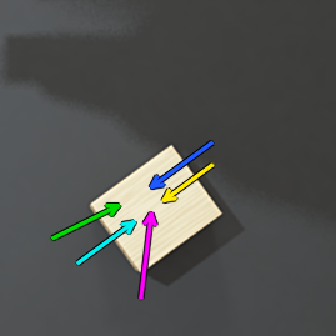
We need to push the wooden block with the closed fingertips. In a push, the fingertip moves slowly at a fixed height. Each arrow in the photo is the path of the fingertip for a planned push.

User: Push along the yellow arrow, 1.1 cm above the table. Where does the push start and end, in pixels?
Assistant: From [212, 165] to [164, 200]

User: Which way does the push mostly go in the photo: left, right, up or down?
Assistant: left

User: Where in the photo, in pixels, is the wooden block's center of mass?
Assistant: [152, 209]

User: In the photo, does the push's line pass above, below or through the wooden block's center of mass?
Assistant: Through it

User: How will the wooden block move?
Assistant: It slides along with almost no turn.
